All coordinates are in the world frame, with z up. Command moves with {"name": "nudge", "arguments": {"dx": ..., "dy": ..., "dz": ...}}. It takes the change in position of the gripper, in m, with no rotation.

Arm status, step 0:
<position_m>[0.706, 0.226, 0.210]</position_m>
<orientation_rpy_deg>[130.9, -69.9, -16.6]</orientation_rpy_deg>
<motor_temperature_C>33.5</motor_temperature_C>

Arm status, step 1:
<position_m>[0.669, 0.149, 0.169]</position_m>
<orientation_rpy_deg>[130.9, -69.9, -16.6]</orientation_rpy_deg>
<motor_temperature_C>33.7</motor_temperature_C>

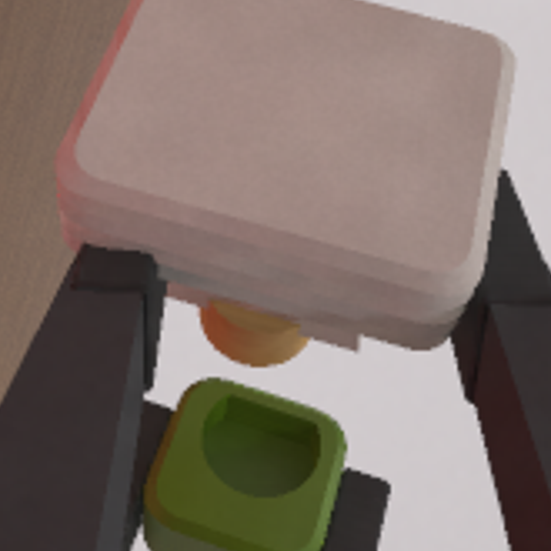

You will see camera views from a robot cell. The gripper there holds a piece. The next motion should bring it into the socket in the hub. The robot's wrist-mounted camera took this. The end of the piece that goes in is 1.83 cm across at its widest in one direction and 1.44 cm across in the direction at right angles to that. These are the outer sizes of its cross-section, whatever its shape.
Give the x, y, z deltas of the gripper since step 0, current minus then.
[-0.037, -0.077, -0.041]
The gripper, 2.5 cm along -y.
{"name": "nudge", "arguments": {"dx": 0.000, "dy": -0.025, "dz": 0.000}}
